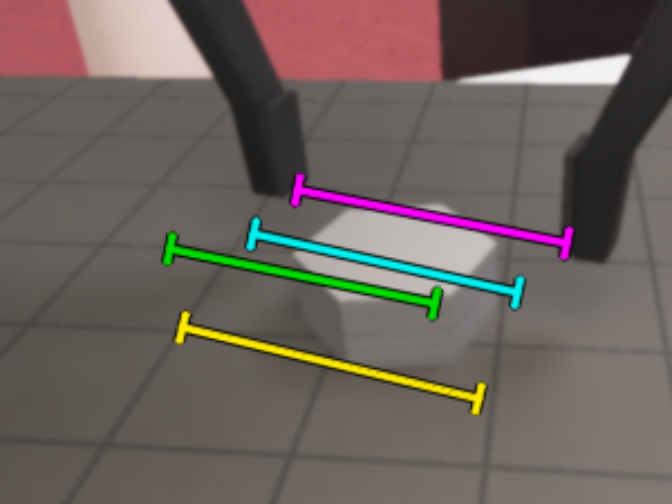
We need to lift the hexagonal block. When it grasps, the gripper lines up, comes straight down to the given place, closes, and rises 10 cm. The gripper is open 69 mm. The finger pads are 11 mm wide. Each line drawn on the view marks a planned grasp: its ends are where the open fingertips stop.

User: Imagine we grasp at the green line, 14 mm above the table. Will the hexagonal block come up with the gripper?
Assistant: No
